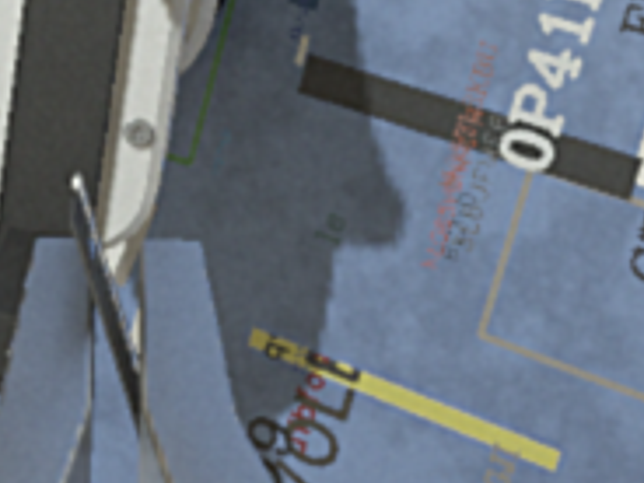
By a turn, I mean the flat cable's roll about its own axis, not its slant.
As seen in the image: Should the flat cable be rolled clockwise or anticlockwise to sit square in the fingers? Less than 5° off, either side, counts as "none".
clockwise
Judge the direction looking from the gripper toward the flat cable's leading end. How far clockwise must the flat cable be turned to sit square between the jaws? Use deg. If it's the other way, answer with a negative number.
+18
